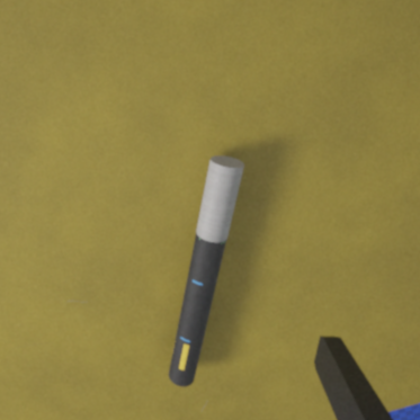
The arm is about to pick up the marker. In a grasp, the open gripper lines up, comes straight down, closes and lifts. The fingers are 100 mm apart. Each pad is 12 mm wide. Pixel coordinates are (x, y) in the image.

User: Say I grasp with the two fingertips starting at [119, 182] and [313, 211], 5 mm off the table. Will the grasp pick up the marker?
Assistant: Yes
